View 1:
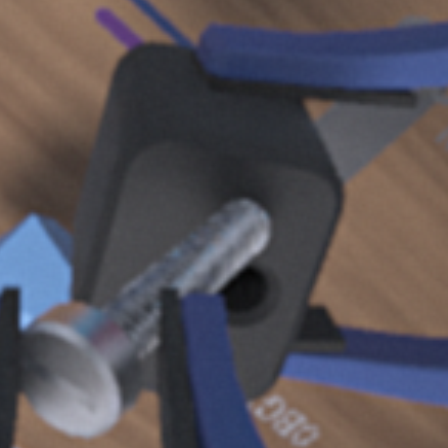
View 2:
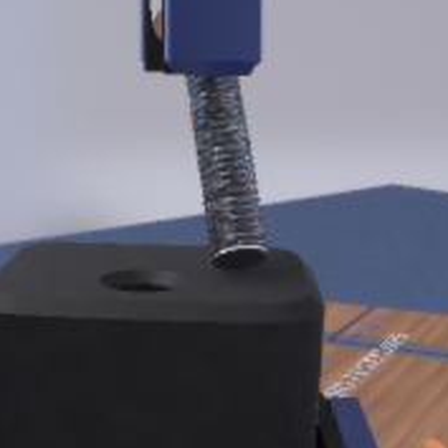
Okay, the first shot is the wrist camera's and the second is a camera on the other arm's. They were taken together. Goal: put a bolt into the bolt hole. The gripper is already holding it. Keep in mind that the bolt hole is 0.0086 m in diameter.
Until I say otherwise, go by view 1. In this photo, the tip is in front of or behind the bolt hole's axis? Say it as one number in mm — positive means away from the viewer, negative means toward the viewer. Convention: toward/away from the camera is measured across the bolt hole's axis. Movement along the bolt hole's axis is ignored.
-12.9

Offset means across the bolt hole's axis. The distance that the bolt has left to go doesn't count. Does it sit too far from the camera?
No.

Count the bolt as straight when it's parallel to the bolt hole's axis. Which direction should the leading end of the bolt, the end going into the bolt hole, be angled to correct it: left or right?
left

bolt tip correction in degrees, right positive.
-33.5
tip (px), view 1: [246, 224]
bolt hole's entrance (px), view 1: [243, 294]
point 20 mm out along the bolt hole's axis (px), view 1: [259, 371]
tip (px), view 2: [240, 259]
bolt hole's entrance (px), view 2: [143, 280]
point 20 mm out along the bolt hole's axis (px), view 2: [144, 127]
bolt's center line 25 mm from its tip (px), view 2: [215, 100]
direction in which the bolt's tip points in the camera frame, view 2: [0.08, 0.90, -0.44]
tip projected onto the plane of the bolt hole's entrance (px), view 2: [239, 275]
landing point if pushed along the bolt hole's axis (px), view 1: [244, 217]

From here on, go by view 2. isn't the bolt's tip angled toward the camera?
yes
